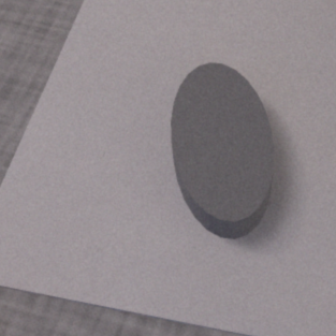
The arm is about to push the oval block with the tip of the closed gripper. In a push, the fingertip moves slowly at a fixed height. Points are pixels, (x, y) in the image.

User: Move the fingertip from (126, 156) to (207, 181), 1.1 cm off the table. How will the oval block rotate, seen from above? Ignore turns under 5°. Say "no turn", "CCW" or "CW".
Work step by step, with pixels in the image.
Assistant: In the image, it goes mostly right.
The center of mass is at (221, 146).
The push's line passes below the center of mass.
Pushing right, below the center of mass, turns it counterclockwise.
Answer: CCW
